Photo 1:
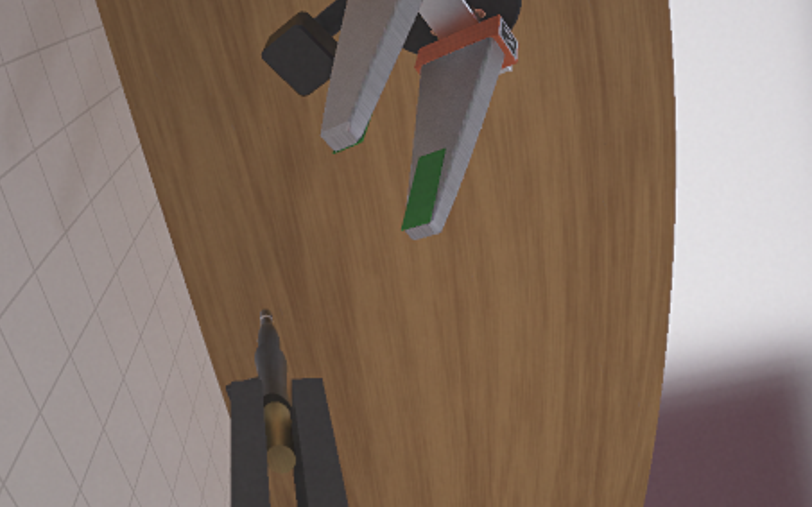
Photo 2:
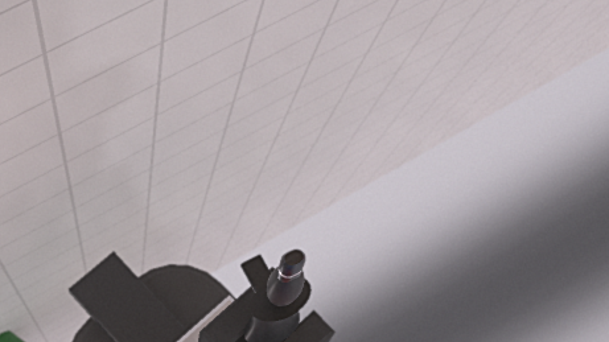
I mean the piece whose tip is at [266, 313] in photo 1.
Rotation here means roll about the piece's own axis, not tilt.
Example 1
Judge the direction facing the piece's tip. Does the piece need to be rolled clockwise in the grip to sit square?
no
